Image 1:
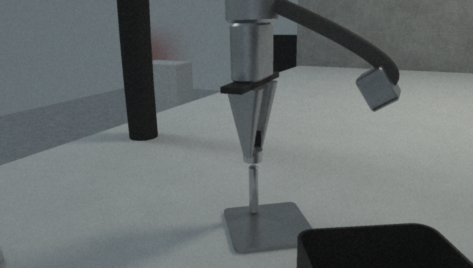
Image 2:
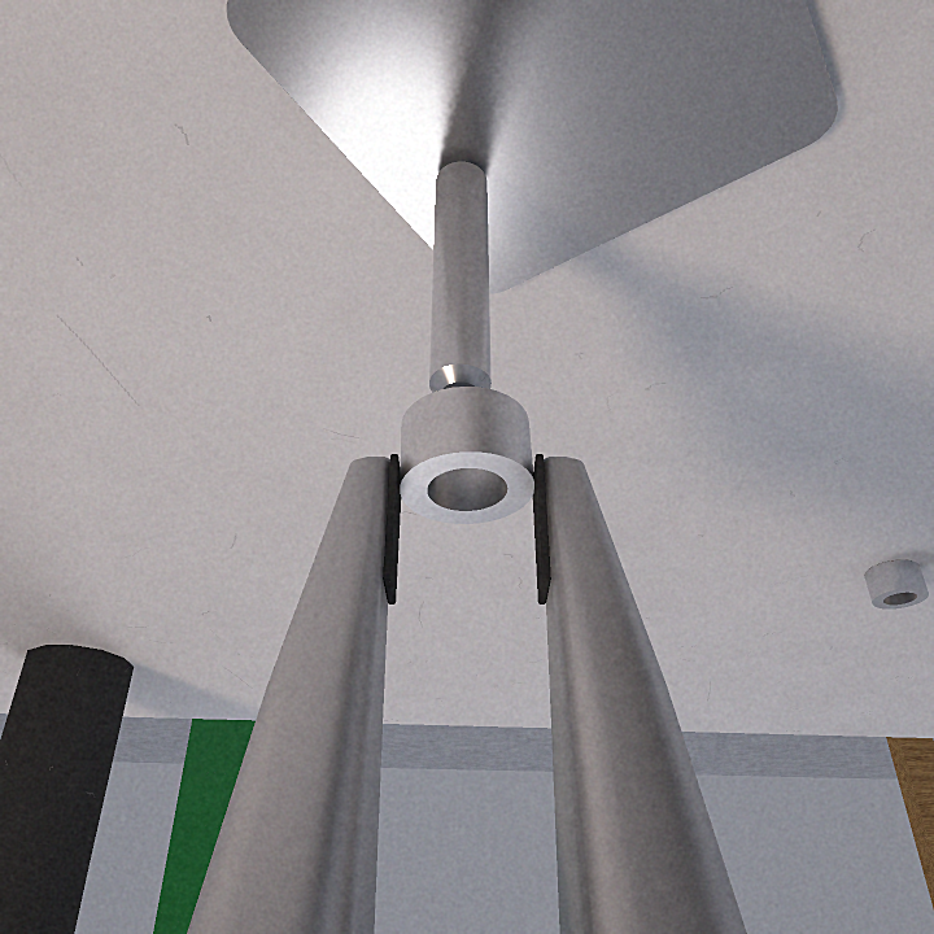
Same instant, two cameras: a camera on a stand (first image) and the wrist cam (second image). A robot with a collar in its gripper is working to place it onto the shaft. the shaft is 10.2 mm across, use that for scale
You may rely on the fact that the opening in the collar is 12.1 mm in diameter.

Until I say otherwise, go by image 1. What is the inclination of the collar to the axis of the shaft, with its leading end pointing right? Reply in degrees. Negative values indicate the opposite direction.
0
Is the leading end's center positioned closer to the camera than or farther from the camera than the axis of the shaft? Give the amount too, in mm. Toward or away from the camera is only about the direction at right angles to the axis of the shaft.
0.7 mm closer
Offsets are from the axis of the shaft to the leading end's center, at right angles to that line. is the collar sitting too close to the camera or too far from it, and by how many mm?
too close to the camera, 0.7 mm
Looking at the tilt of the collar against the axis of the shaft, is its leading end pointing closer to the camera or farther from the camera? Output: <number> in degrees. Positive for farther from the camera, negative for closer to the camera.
2
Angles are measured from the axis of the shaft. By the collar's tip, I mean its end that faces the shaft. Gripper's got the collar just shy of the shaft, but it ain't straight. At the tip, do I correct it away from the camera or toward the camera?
Toward
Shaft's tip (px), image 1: (253, 165)
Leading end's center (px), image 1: (252, 160)
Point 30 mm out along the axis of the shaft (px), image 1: (253, 138)
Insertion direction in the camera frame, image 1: [0.03, 0.95, 0.30]
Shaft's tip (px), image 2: (460, 393)
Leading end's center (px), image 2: (465, 425)
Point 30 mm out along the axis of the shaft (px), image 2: (459, 560)
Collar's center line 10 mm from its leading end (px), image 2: (466, 478)
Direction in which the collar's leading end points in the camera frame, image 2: [-0.03, -0.83, 0.56]
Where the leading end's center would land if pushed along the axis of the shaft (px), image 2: (465, 394)
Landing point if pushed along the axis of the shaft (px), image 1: (252, 165)
